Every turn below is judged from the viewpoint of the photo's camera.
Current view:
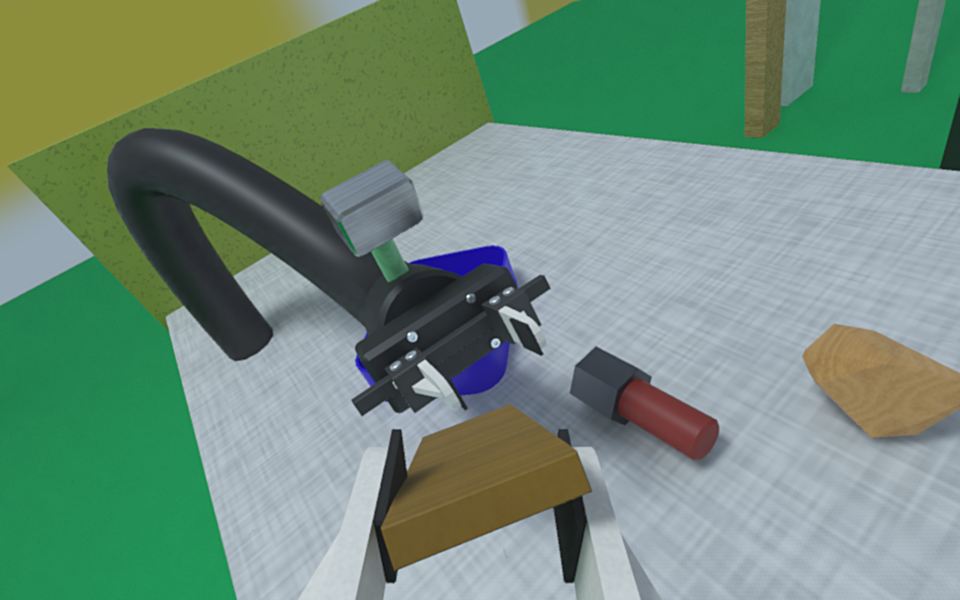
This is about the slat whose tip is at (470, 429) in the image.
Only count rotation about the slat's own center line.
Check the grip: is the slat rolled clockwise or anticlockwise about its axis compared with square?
anticlockwise

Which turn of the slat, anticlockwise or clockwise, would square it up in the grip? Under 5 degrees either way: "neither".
clockwise
